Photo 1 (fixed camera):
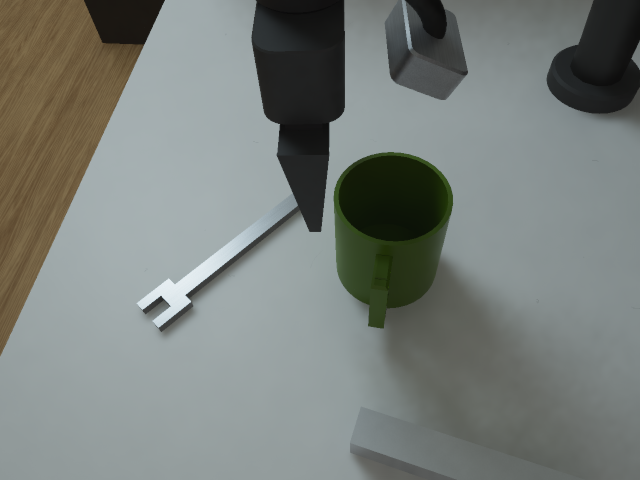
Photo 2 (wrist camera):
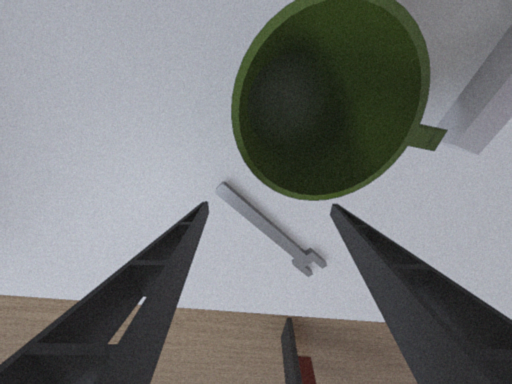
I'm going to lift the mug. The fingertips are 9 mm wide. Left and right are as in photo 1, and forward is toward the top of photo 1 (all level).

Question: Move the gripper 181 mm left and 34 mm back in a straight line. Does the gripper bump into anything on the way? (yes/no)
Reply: no
